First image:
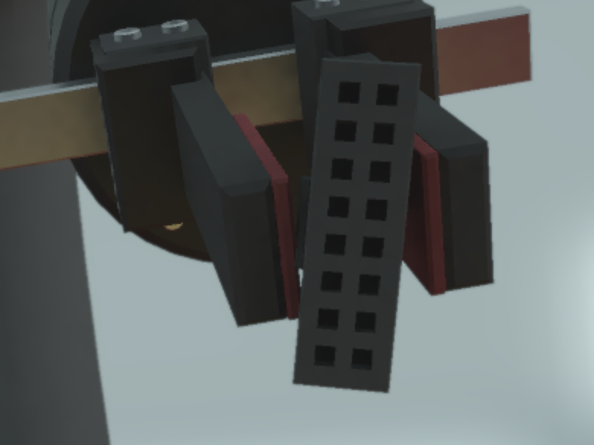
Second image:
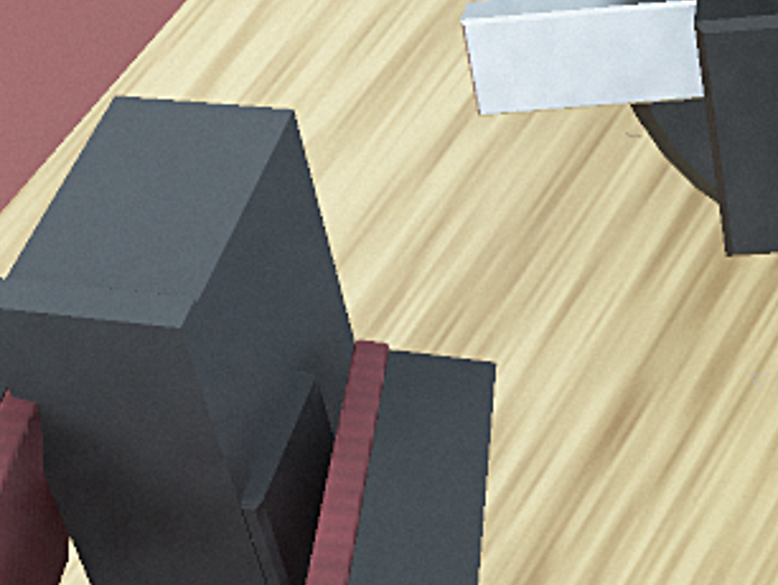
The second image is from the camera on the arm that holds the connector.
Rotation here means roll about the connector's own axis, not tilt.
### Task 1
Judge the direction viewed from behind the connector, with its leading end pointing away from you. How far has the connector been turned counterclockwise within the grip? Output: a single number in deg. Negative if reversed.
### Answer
14
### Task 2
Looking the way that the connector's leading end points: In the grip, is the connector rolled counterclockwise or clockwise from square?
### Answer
Counterclockwise
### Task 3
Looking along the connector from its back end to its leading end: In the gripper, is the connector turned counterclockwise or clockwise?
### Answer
Counterclockwise
